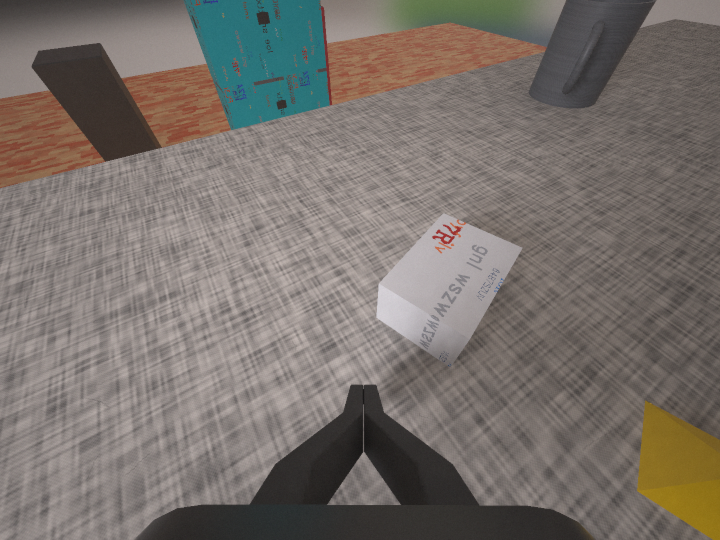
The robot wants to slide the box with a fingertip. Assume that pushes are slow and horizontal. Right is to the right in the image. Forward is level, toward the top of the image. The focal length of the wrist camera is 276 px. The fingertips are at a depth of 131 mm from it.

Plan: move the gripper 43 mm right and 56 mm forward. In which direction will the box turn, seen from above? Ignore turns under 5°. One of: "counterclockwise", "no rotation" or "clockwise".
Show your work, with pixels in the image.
The push goes from (363, 402) to (434, 301).
In the image, it goes mostly up.
The center of mass is at (446, 284). Projected to the push's height, it's at (444, 288).
The push's line passes through the center of mass.
Pushing up, through the center of mass, slides it with almost no turn.
Answer: no rotation

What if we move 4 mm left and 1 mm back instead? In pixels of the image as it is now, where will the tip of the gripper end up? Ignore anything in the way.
(355, 405)
